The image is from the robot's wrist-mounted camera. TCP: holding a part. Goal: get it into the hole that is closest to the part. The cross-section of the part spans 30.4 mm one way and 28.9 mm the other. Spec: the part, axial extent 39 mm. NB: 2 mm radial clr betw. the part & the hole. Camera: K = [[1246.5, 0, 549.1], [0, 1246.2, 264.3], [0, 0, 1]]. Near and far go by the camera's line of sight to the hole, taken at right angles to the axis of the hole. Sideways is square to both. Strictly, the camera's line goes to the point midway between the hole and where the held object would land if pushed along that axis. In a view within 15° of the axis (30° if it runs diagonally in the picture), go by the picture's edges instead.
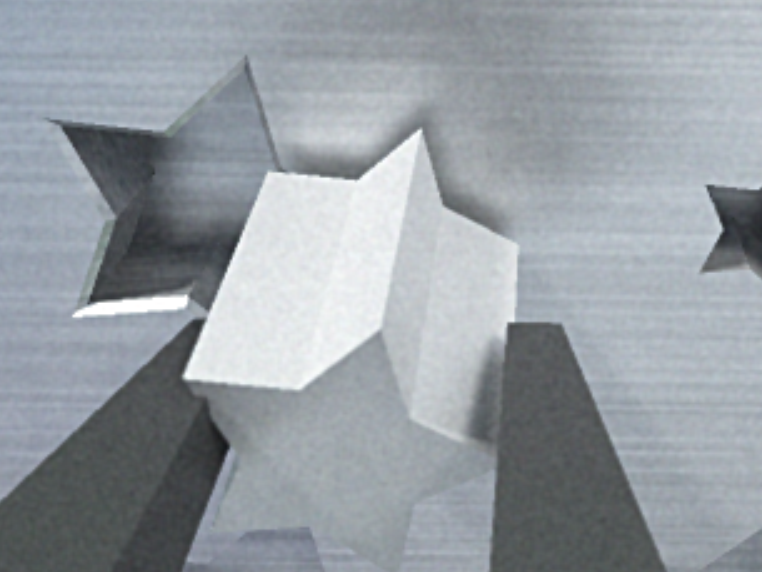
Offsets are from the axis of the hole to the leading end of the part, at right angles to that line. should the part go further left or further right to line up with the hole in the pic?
further left

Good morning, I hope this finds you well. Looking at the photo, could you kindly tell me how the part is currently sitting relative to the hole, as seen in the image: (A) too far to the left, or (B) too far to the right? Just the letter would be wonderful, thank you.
B

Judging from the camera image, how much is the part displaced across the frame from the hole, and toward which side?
20.2 mm toward the right

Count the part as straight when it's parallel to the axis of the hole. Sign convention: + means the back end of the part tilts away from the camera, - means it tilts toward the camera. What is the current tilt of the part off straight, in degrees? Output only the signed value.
+7.2

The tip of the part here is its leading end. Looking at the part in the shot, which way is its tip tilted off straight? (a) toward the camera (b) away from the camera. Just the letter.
a

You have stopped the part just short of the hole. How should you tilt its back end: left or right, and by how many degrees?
Left, 3.3°

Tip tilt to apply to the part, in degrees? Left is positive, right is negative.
-3.3°
